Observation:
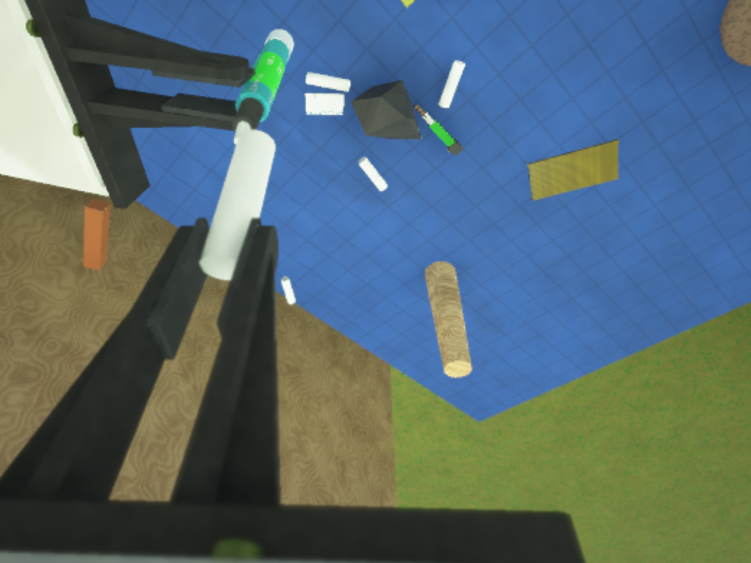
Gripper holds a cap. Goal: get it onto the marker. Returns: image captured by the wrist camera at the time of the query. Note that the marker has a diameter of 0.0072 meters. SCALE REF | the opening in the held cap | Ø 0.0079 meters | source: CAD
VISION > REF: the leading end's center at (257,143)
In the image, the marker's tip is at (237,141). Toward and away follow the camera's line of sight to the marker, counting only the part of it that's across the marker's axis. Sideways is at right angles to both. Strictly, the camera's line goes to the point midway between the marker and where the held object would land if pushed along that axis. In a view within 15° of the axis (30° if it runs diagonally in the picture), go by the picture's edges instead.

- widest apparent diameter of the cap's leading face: 38 px
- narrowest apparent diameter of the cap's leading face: 27 px
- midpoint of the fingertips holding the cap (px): (233,235)
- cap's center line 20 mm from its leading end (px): (241,200)
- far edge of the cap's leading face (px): (251,155)
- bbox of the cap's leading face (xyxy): [238, 129, 275, 157]
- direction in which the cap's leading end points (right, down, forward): [0.07, -0.81, 0.59]
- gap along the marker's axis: 1.3 mm
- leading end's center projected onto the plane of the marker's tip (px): (257,141)
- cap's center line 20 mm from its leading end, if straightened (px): (240,187)

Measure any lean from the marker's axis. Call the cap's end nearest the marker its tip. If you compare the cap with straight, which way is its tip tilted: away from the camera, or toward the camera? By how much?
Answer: Toward the camera, 11.0 degrees

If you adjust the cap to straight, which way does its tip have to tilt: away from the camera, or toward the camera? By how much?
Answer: Away from the camera, 11.0 degrees

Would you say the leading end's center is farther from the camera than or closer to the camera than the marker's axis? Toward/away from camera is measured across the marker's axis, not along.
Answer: closer

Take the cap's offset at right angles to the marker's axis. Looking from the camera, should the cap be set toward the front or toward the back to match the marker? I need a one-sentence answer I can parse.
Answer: It should be set toward the back.

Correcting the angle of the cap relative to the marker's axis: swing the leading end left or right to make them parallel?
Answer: right

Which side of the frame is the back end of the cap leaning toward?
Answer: Right
